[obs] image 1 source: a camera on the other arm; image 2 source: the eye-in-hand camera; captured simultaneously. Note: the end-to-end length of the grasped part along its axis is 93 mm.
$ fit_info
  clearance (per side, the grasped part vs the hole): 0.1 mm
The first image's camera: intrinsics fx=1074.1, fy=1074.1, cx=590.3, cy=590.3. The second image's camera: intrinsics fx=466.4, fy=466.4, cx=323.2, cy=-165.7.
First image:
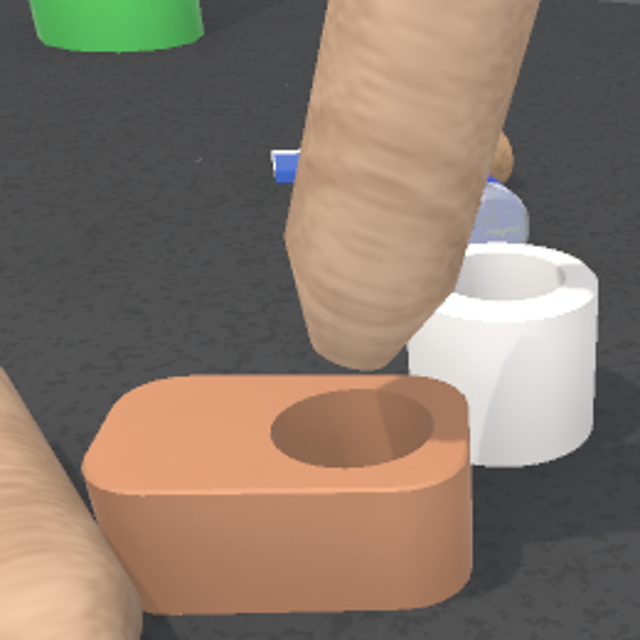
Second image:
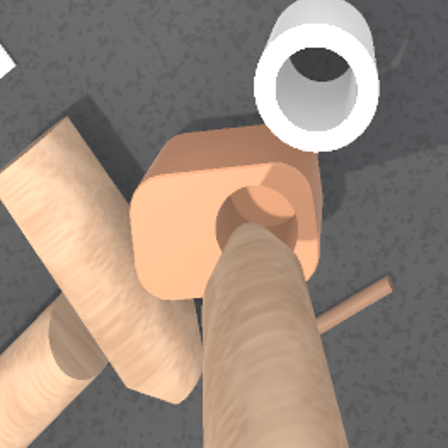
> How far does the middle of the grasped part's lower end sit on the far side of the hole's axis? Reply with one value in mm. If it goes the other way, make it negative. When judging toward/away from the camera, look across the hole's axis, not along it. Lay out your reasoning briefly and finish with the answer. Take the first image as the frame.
The first image: tip at [350, 348], hole at [353, 426]
The second image: tip at [248, 245], hole at [256, 228]
Let g be the gap along the axis, d the offset away from the first image's camera, and s the offset to the right in the first image
s ≈ 0.9 mm
In the first image it looks 12.3 mm out along the axis: 0.88 g + 0.48 d = 12.3
In the second image it looks 4.1 mm out along the axis: 0.62 g - 0.69 d - 0.38 s = 4.1
Solving: g = 11.7 mm, d = 4.1 mm
=> 4.1

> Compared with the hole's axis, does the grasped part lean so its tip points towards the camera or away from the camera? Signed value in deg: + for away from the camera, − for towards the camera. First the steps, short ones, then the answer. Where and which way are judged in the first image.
If it were straight, the grasped part would be seen about 65° from end-on
It's seen about 62° from end-on
Its tail end leans 65 - 62 = 3° towards the camera, so its tip points away from the camera
=> 3

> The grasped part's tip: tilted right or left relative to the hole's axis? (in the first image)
Left
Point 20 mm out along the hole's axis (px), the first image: [340, 310]
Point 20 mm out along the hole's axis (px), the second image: [242, 286]
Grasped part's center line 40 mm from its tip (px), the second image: [268, 396]
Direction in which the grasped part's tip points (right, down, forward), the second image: [-0.26, 0.06, 0.96]
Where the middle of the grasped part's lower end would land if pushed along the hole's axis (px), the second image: [256, 214]
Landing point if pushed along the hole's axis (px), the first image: [357, 414]
